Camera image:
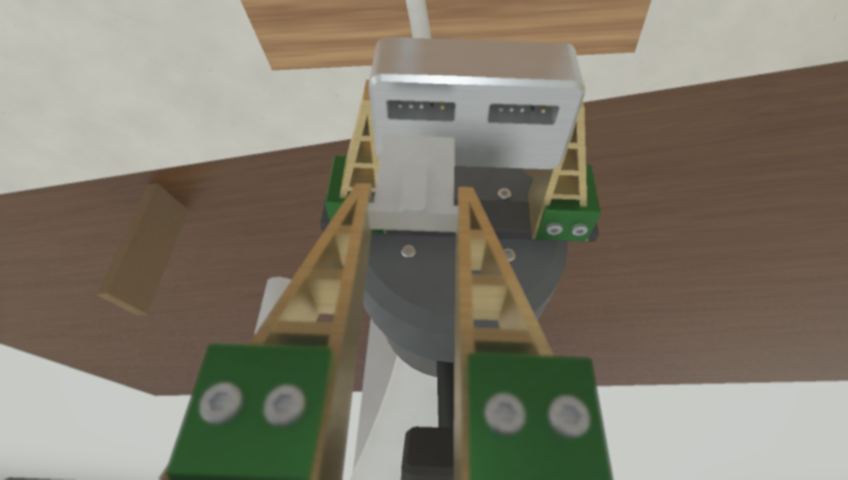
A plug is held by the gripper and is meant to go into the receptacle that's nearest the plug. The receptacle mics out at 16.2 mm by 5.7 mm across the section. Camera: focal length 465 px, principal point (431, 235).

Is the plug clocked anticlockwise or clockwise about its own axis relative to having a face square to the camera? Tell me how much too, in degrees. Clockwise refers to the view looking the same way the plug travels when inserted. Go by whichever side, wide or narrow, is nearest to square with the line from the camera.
3° anticlockwise
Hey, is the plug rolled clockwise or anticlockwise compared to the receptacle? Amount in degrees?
0°
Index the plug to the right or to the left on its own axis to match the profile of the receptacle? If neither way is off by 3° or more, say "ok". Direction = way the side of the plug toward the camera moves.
ok
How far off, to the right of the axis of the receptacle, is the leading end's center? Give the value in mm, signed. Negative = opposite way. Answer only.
0
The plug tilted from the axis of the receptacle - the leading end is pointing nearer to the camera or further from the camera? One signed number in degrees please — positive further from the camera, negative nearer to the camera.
0
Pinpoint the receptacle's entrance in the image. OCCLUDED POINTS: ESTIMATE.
(421, 110)
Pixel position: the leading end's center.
(418, 144)
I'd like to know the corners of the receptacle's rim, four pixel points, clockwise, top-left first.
(385, 99), (456, 102), (454, 121), (387, 119)
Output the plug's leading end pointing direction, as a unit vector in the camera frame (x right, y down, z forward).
[0.03, -0.80, 0.60]
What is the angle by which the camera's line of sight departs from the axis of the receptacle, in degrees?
39
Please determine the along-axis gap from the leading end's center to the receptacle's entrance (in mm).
11
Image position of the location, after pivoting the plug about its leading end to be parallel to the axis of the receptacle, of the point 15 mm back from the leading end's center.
(415, 195)
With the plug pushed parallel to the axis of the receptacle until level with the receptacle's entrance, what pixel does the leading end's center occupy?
(421, 110)
